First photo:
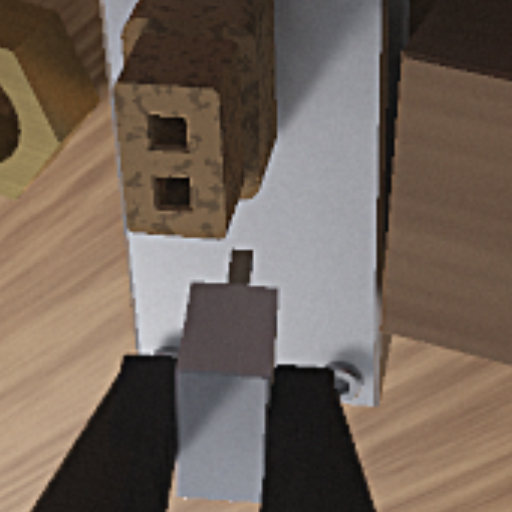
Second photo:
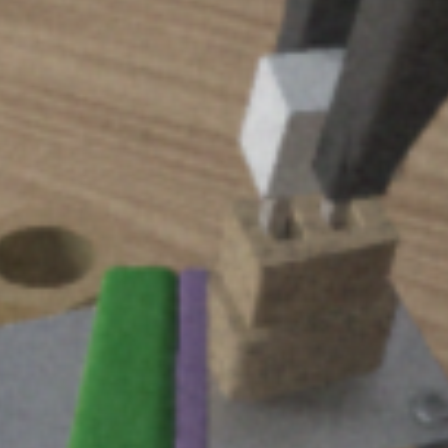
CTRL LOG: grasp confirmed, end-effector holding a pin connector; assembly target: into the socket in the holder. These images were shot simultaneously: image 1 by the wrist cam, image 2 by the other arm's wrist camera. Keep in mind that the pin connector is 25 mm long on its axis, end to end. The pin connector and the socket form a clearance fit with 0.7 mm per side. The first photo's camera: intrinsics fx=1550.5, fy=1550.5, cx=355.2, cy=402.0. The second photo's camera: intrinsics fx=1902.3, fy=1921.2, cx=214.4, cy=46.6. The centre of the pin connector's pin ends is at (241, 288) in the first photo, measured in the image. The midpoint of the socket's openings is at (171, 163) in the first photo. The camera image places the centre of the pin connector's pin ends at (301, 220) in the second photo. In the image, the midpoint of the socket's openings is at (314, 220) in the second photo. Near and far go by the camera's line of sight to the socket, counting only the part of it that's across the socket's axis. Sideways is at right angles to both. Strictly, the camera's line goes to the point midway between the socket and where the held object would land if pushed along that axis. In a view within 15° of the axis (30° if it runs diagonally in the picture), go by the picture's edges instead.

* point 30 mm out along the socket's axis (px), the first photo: (104, 320)
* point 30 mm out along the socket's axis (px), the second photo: (352, 41)
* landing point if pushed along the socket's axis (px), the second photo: (287, 287)
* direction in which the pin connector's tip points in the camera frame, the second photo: [-0.16, 0.69, 0.71]
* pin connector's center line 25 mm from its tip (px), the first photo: (221, 436)
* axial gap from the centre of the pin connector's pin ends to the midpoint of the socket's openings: 12 mm
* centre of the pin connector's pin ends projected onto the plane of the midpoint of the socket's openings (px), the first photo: (259, 230)
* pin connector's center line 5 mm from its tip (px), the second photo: (309, 194)

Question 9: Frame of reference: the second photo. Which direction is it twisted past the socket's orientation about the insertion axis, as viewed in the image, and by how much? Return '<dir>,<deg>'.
clockwise,4

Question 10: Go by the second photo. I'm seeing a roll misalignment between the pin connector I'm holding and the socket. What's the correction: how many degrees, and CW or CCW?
4° CCW
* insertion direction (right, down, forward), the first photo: [0.13, -0.64, 0.76]

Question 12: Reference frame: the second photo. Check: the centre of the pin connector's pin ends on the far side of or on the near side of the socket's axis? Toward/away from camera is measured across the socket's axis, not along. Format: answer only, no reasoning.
near side

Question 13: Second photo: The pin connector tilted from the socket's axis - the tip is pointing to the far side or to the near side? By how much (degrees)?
far side, 5°

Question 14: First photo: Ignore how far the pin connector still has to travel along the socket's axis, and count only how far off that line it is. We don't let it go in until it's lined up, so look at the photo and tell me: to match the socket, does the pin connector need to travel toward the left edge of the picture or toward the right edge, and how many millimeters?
Toward the left edge, 12 mm

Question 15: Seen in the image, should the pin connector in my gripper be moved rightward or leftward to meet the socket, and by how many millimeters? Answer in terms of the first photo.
Leftward, 12 mm
